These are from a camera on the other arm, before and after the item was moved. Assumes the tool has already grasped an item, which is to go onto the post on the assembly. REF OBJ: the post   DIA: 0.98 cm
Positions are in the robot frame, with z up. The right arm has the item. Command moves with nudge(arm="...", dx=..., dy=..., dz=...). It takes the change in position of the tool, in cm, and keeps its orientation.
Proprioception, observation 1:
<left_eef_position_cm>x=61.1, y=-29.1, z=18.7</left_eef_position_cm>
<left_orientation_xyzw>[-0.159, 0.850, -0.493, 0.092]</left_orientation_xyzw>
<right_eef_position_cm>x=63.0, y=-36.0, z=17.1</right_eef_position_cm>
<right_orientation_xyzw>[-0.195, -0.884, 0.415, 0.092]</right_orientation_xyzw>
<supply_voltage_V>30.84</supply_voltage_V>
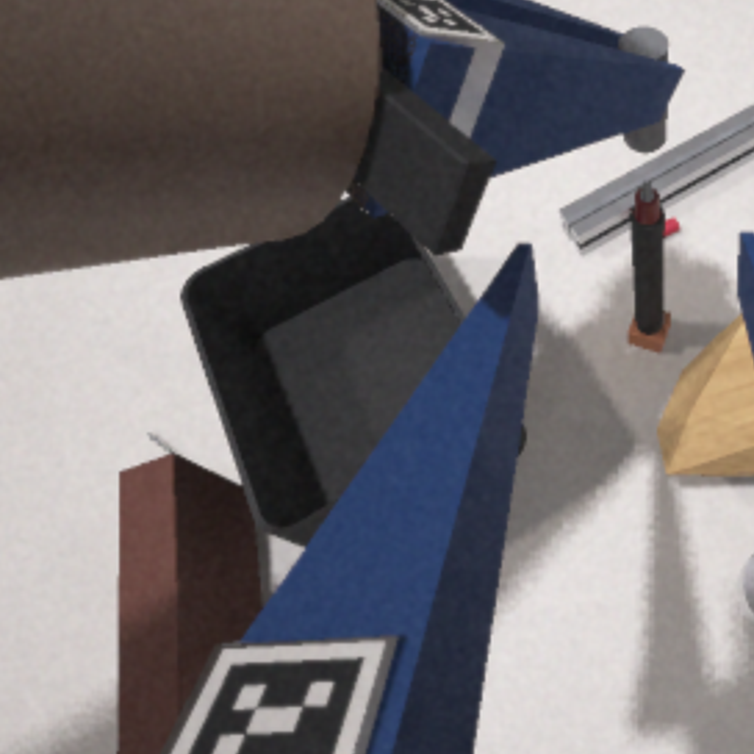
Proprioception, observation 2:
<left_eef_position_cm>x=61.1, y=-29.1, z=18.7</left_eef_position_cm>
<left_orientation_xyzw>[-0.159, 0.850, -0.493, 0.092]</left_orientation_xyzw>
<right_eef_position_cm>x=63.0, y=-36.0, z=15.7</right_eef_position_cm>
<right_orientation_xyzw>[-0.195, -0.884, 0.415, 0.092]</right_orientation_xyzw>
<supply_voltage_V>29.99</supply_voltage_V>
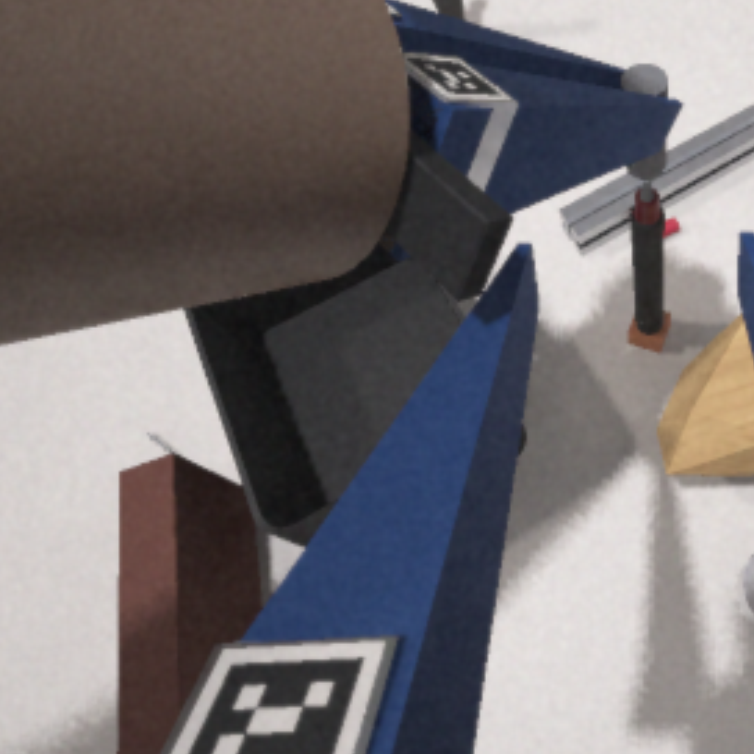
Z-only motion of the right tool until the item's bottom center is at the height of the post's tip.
nudge(arm="right", dx=0.0, dy=0.0, dz=-1.1)
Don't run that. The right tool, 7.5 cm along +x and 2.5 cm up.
nudge(arm="right", dx=7.5, dy=0.0, dz=2.5)
